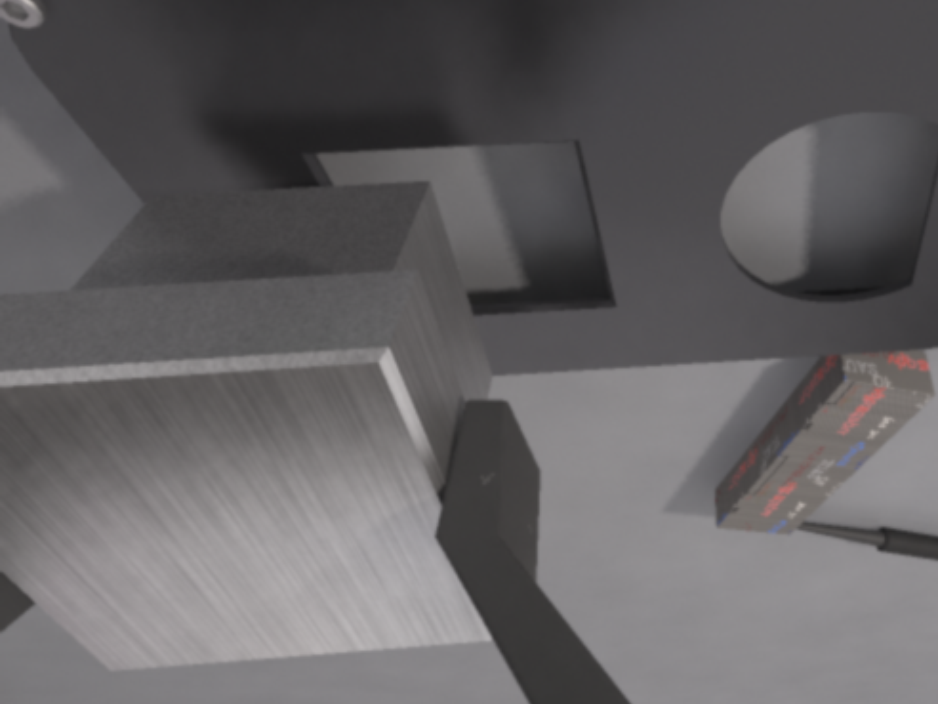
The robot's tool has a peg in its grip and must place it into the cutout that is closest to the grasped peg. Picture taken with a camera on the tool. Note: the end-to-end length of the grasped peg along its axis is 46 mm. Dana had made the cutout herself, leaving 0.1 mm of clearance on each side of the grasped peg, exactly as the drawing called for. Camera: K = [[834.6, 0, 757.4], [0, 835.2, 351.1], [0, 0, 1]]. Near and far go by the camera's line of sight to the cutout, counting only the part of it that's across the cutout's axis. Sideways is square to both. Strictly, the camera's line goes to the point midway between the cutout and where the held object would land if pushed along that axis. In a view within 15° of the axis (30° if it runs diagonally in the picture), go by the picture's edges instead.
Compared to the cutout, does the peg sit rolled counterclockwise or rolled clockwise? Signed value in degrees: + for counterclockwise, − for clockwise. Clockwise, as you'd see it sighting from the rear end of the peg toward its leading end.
0

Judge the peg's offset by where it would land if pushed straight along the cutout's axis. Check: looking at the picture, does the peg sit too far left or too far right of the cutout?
Too far left

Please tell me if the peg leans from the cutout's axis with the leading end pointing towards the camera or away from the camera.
away

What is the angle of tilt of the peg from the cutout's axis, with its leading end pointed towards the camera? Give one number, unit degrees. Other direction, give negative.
-12
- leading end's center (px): [340, 295]
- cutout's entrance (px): [478, 240]
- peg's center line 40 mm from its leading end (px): [243, 497]
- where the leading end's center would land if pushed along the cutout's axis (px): [356, 237]
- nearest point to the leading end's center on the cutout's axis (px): [469, 297]
